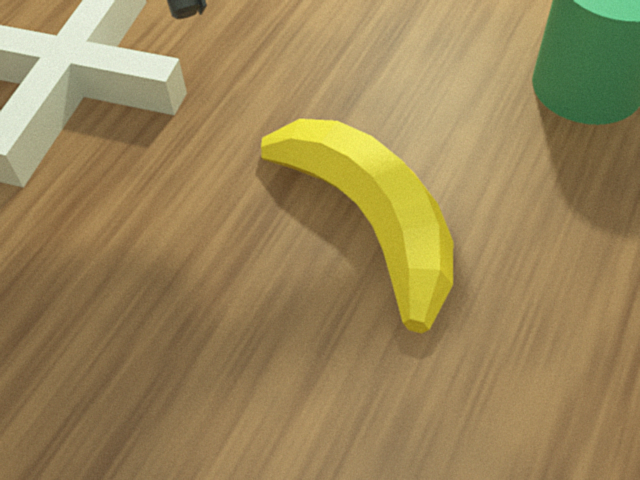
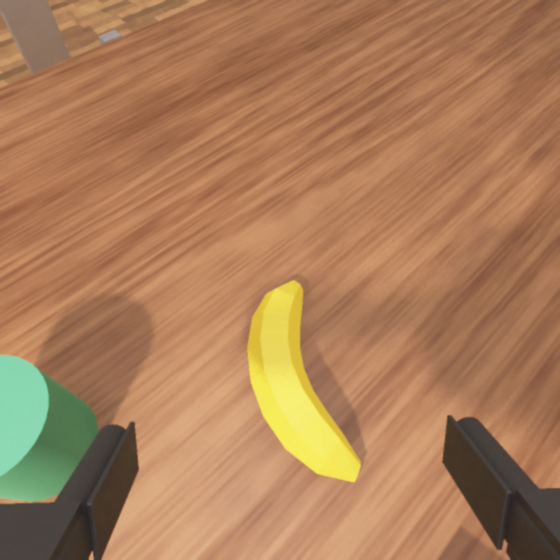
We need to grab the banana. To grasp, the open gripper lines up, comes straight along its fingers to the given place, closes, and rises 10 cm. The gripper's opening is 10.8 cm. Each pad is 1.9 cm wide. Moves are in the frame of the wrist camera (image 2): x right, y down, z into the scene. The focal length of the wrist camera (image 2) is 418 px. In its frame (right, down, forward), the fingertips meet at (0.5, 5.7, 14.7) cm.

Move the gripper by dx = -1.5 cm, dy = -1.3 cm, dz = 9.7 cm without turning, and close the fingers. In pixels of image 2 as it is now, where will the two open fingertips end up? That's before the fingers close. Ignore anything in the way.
(169, 356) and (354, 353)

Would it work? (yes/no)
yes
